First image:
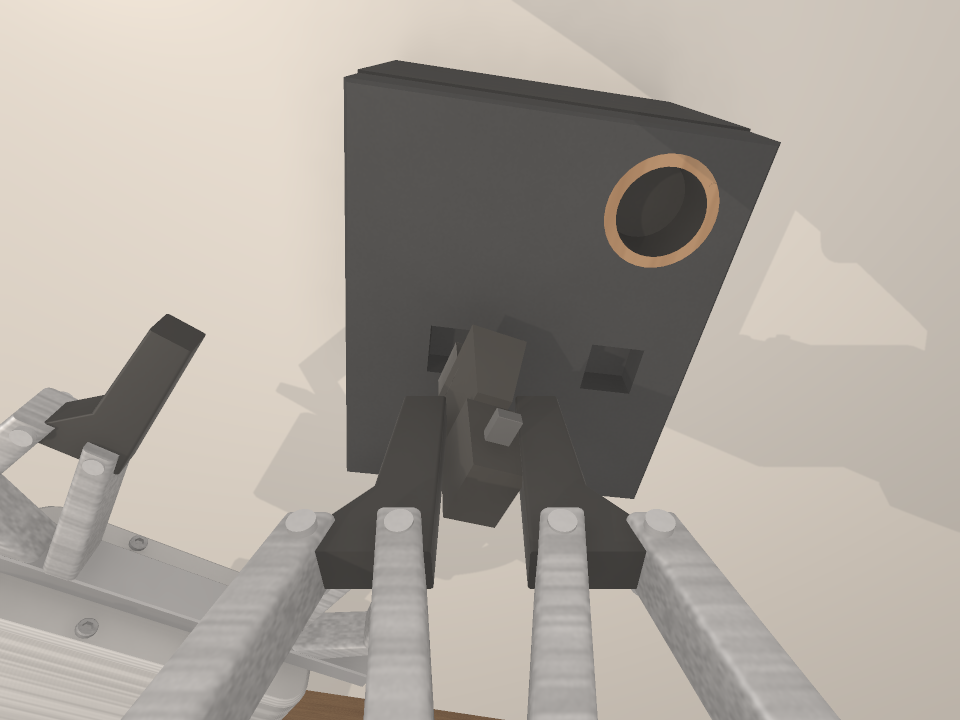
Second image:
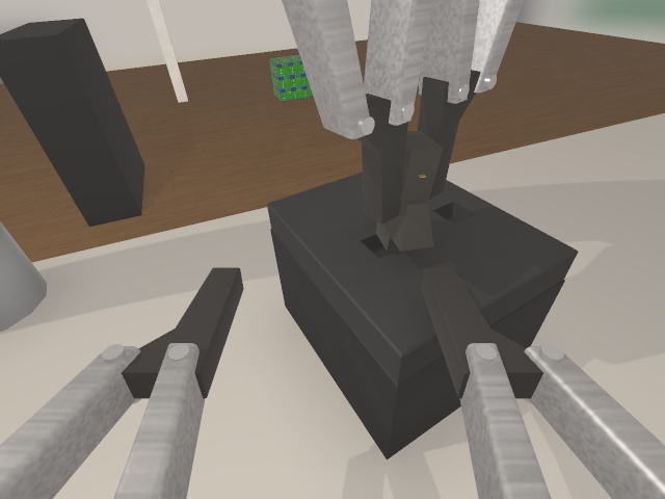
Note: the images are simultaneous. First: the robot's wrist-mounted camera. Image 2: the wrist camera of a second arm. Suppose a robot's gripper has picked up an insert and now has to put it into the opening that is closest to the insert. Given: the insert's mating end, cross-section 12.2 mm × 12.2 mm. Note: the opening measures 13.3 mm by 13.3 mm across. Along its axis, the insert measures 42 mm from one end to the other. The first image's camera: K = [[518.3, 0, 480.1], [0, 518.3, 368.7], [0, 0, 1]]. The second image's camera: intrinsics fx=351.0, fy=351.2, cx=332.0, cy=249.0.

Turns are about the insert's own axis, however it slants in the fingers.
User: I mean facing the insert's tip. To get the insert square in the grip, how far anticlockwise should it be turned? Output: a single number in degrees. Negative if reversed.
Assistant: -23

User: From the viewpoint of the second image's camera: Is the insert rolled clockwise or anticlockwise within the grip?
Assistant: Clockwise

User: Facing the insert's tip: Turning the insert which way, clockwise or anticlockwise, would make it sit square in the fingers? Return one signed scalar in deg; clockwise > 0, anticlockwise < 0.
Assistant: 23
